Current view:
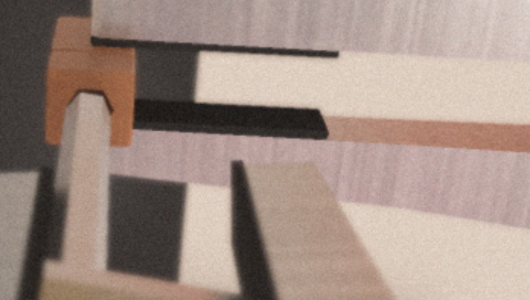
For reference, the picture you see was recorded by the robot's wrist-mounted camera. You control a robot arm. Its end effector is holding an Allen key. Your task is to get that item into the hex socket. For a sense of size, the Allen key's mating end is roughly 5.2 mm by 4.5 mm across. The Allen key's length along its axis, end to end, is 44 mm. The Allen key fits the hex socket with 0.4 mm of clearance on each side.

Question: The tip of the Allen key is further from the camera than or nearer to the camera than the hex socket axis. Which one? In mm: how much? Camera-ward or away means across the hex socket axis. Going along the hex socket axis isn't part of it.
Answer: nearer, 3 mm
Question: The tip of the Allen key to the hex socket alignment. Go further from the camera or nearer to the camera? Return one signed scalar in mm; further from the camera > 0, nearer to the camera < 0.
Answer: 3
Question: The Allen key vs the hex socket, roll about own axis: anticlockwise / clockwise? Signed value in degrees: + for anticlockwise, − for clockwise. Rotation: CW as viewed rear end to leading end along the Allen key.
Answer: -9
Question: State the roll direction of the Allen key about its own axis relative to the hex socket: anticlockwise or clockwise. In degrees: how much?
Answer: clockwise, 9°
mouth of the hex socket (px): [89, 109]
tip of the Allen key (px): [88, 112]
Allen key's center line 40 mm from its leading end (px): [73, 288]
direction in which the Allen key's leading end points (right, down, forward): [-0.01, -0.43, 0.90]
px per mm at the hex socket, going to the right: 8.2
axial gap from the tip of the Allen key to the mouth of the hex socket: 8 mm
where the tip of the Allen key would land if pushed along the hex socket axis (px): [90, 87]
